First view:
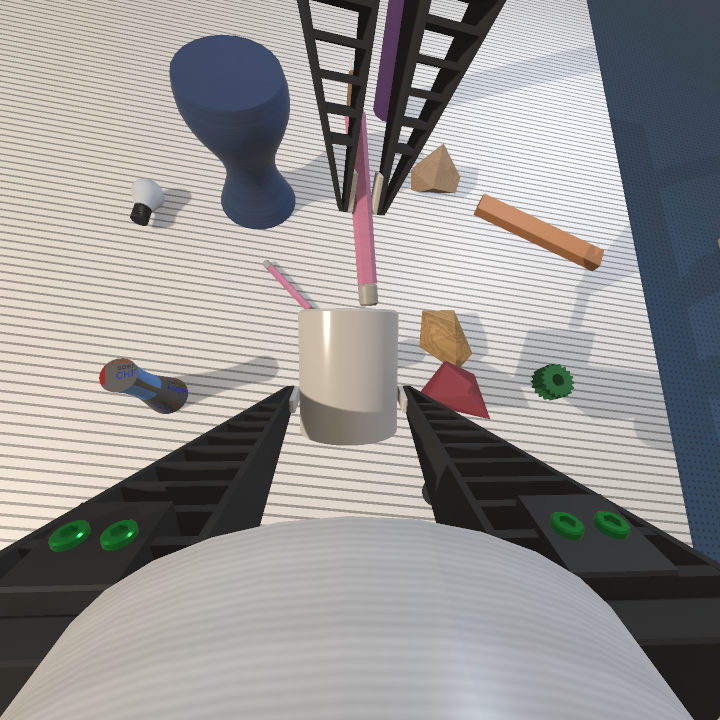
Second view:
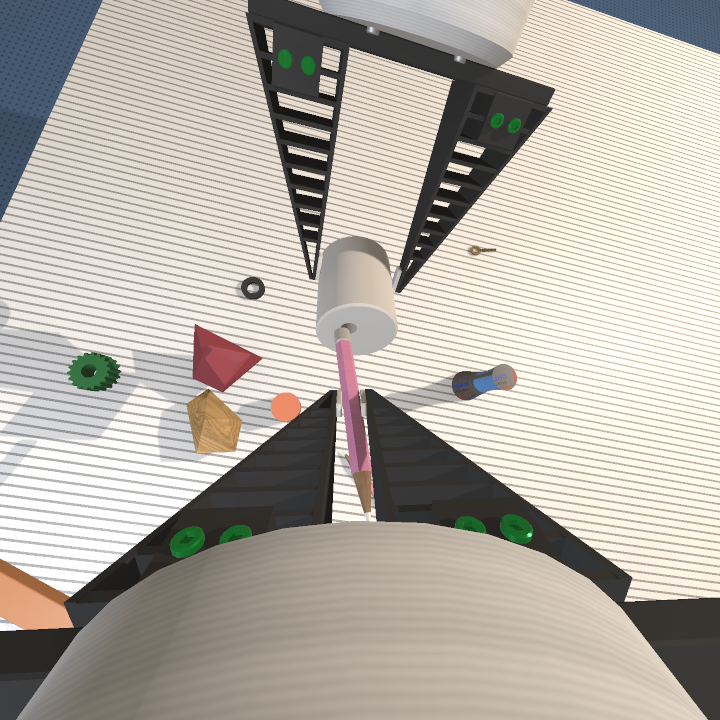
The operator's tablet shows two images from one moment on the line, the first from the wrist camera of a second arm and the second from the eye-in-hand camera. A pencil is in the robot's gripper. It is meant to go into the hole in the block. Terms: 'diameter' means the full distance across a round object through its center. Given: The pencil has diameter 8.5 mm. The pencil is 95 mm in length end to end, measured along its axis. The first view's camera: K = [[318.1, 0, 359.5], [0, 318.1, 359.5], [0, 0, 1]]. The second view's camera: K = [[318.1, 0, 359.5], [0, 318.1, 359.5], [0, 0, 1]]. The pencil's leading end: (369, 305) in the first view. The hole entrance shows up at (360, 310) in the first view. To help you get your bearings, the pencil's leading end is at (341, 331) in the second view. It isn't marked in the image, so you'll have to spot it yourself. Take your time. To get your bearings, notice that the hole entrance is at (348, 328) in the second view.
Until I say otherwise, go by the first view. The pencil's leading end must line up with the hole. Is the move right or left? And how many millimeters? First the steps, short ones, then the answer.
Leading end at (369, 305), hole at (360, 310)
Gap along the axis ≈ 2.2 mm
Pushed straight in, it lands at (369, 310)
Its miss has a component of 8.7 px right
Scale that way ≈ 2.25 px/mm
Offset = 8.7 / 2.25 = 3.9 mm
Final answer: 3.9 mm left

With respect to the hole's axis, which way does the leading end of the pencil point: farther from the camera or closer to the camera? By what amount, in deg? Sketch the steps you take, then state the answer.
Leading end at (369, 305)
50 mm back along its center line: (360, 183)
If it were straight, that would be at (369, 187)
The difference has a component of 5.1 px closer to the camera
At about 1.04 px/mm, that's 5.1 / 1.04 = 4.9 mm
Its tail end leans asin(4.9 / 50) = 6° that way, so its leading end points farther from the camera
Final answer: 6° farther

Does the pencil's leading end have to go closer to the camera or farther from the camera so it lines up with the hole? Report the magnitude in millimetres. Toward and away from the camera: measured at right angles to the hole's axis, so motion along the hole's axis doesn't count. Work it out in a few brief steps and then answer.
The first view: leading end at (369, 305), hole at (360, 310)
The second view: leading end at (341, 331), hole at (348, 328)
Let g be the gap along the axis, d the offset away from the first view's camera, and s the offset to the right in the first view
s ≈ 3.9 mm
In the first view it looks 2.1 mm out along the axis: 1.0 g - 0.05 d = 2.1
In the second view it looks 1.6 mm out along the axis: 0.77 g + 0.61 d - 0.17 s = 1.6
Solving: g = 2.1 mm, d = 1.0 mm
Final answer: 1.0 mm closer
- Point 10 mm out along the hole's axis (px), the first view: (360, 287)
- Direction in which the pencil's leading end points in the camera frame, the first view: [0.08, 0.98, 0.20]
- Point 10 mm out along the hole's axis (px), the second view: (349, 343)
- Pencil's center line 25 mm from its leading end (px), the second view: (346, 369)
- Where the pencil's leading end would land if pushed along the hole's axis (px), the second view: (341, 328)

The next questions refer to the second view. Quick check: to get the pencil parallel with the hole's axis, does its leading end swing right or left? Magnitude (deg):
6° right

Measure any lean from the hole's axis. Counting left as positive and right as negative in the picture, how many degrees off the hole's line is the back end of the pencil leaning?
-6°
